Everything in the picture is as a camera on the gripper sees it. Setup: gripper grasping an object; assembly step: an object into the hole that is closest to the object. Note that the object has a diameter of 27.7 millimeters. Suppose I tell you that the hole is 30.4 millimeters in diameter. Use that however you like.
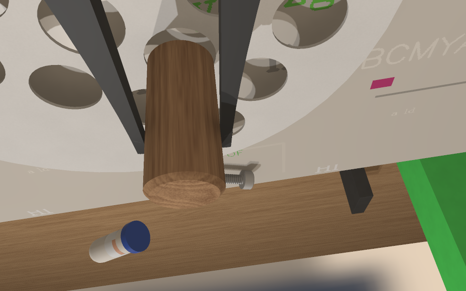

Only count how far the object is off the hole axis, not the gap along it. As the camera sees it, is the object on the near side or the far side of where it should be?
the far side
